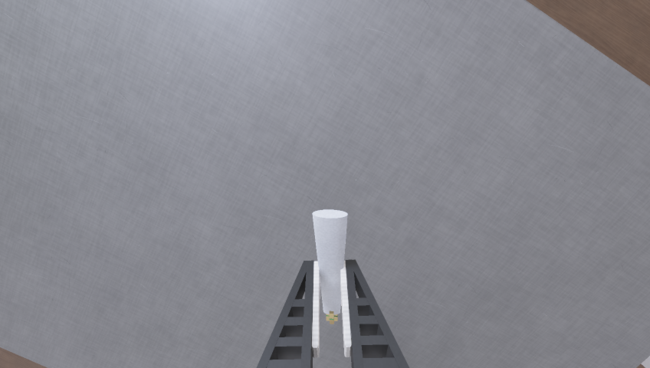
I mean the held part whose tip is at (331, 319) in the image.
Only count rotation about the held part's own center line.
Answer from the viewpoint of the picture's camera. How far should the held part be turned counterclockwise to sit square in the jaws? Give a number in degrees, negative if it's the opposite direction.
4

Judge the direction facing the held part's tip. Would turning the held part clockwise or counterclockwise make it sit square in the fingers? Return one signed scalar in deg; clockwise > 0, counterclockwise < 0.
4
